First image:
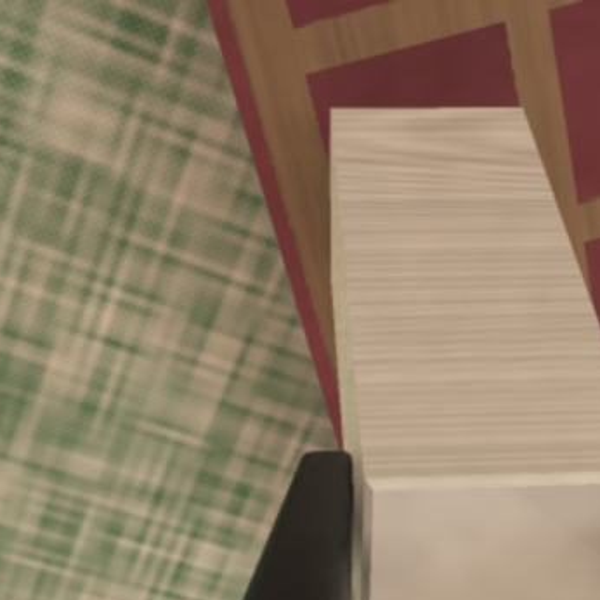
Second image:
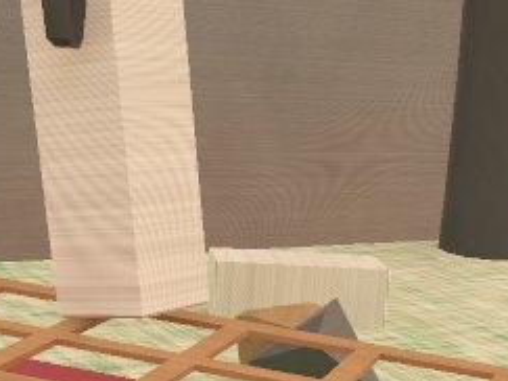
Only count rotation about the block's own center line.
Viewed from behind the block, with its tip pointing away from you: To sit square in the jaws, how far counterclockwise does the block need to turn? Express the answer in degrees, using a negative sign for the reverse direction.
4
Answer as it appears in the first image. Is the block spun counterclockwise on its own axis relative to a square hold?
No
